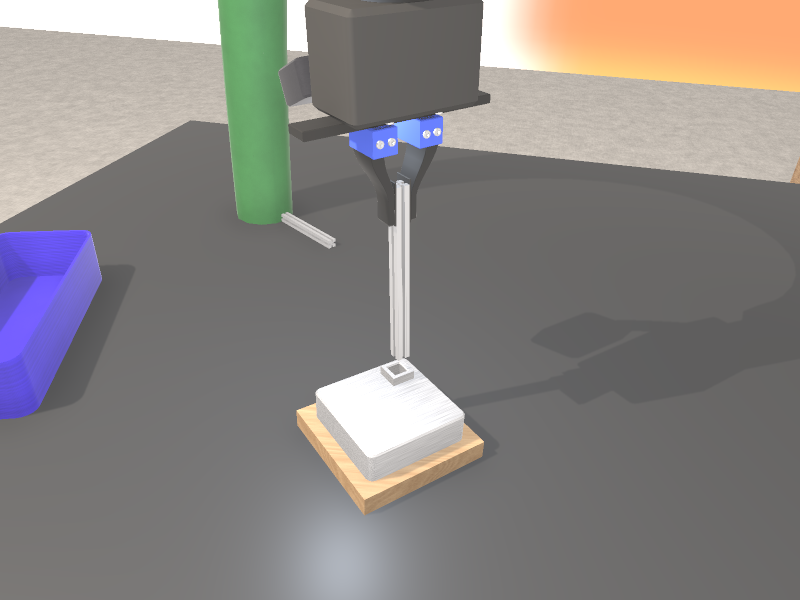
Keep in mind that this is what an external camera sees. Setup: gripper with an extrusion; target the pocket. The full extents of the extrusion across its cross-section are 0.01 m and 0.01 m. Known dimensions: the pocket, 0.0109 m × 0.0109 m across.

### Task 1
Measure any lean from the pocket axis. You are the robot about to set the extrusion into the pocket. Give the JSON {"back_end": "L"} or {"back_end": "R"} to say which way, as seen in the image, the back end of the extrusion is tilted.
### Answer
{"back_end": "L"}

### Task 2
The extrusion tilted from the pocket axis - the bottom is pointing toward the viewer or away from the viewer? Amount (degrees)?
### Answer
Away, 1 degree
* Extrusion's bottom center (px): (400, 355)

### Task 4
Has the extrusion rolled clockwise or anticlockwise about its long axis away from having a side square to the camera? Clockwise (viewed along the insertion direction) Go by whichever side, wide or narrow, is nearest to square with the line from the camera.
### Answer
Anticlockwise

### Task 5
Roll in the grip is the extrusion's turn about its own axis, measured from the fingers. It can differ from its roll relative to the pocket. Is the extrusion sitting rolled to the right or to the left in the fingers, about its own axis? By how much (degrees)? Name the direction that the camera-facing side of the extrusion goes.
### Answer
Hard to tell from this view: probably between 14 degrees left and 16 degrees right. A closer look or another angle would help.
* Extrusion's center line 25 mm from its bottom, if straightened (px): (401, 327)

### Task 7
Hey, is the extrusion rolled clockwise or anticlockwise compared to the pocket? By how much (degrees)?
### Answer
Unclear from this view: probably between 6 degrees clockwise and 24 degrees anticlockwise. A closer look or another angle would help.
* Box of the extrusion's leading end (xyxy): [390, 349, 409, 361]
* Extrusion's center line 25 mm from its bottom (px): (399, 328)
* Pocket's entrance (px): (397, 368)
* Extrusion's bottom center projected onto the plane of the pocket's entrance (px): (399, 371)

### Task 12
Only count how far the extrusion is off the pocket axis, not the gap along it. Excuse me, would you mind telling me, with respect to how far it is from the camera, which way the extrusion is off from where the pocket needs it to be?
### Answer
Too near the camera

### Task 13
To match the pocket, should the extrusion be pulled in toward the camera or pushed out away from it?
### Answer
Pushed out
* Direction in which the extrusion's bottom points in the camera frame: [0.01, 0.84, 0.54]

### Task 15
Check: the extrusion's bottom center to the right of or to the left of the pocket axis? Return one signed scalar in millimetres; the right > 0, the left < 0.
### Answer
1.6
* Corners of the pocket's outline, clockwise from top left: (387, 366), (399, 362), (407, 369), (395, 374)
